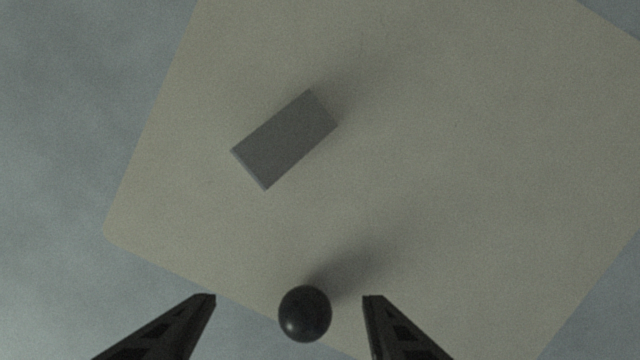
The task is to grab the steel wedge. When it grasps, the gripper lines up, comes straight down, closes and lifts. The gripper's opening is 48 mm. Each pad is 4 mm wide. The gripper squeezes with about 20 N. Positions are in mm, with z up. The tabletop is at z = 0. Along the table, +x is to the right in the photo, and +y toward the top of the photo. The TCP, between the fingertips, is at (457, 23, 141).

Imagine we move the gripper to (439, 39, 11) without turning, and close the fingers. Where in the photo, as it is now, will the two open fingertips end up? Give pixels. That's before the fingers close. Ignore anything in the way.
(242, 171) and (313, 172)

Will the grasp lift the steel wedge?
No.
